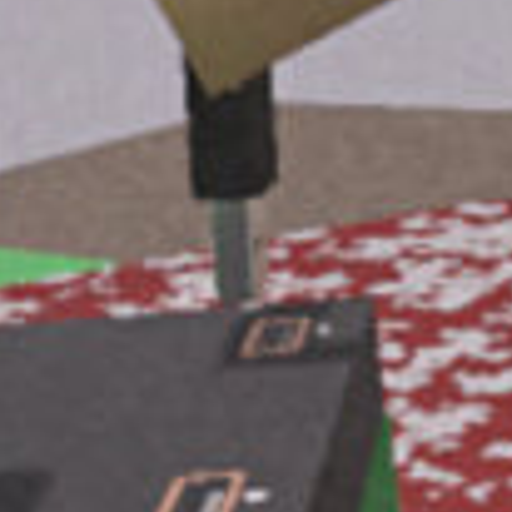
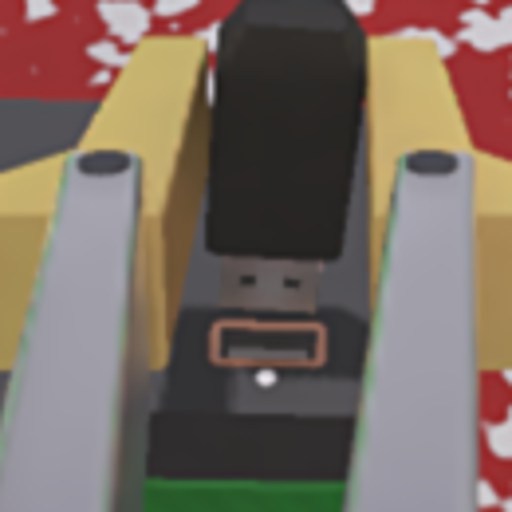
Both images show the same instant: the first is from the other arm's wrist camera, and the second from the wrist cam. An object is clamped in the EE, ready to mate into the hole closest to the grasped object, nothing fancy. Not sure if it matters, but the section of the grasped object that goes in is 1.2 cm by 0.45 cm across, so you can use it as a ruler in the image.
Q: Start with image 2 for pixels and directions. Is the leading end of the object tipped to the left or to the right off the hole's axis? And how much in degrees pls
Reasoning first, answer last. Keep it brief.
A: Leading end at [267, 295]
30 mm back along its center line: [284, 130]
If it were straight, that would be at [267, 122]
The difference has a component of 16.5 px to the right
At about 9.13 px/mm, that's 16.5 / 9.13 = 1.8 mm
Its back end leans asin(1.8 / 30) = 3° that way, so its leading end points to the left
Final answer: 3° left
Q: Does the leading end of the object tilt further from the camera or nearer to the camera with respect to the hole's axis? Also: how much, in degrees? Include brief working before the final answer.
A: Leading end at [267, 295]
30 mm back along its center line: [284, 130]
If it were straight, that would be at [267, 122]
The difference has a component of 7.4 px nearer to the camera
At about 6.51 px/mm, that's 7.4 / 6.51 = 1.1 mm
Its back end leans asin(1.1 / 30) = 2° that way, so its leading end points further from the camera
Final answer: 2° further
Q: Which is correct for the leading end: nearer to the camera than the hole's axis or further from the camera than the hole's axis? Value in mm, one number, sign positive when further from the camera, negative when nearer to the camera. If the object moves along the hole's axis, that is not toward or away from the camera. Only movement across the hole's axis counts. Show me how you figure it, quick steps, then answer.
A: Image 2: leading end at [267, 295], hole at [268, 344]
Image 1: leading end at [243, 294], hole at [276, 335]
Let g be the gap along the axis, d the offset away from image 2's camera, and s the offset to the right in image 2
s ≈ -0.1 mm
In image 2 it looks 5.8 mm out along the axis: 0.6 g + 0.8 d = 5.8
In image 1 it looks 5.2 mm out along the axis: 0.96 g + 0.03 d + 0.27 s = 5.2
Solving: g = 5.3 mm, d = 3.2 mm
Final answer: 3.2
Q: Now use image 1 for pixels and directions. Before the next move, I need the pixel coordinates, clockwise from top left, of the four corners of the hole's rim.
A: [264, 322], [303, 319], [290, 349], [248, 353]
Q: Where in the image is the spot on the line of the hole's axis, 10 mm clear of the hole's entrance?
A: [267, 251]
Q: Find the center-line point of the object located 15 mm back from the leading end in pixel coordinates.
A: [235, 165]
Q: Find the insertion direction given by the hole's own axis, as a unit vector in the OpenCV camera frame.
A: [0.10, 0.99, 0.12]
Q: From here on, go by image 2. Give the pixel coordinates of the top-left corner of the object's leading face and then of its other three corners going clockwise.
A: [219, 277], [317, 283], [316, 313], [217, 307]
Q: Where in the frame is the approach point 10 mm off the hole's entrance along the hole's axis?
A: [268, 292]
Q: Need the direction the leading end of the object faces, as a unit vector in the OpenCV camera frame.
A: [-0.10, 0.72, 0.68]
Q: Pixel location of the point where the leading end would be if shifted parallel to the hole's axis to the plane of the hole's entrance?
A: [267, 322]
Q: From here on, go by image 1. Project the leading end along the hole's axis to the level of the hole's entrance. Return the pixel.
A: [248, 338]
